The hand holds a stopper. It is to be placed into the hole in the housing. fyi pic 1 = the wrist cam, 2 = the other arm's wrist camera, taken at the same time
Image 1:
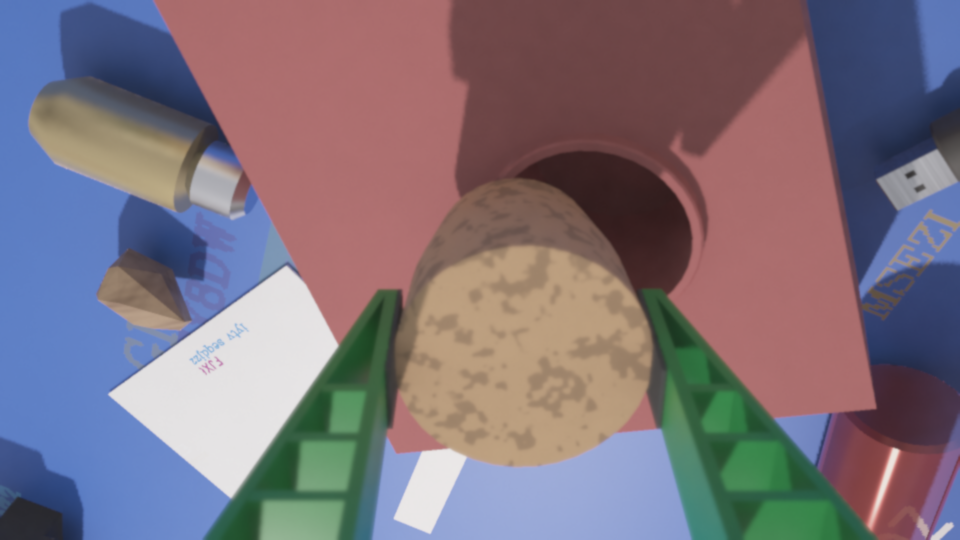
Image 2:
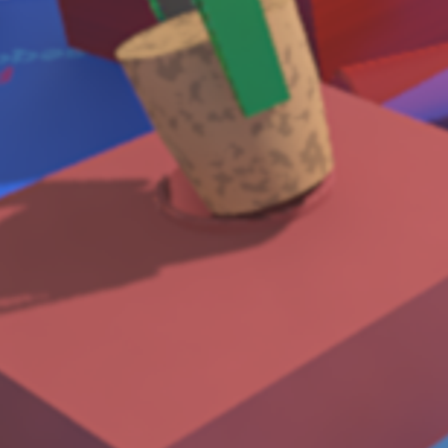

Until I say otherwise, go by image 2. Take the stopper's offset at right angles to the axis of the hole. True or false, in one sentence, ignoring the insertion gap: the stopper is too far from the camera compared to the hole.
False, it is not too far from the camera.

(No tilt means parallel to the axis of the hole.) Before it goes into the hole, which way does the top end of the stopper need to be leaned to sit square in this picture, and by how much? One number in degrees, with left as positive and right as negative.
-12°

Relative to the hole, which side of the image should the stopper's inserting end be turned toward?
Left

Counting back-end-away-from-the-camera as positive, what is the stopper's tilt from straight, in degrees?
11 degrees

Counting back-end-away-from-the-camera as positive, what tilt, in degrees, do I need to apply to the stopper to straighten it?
-11 degrees

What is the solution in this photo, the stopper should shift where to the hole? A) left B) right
A
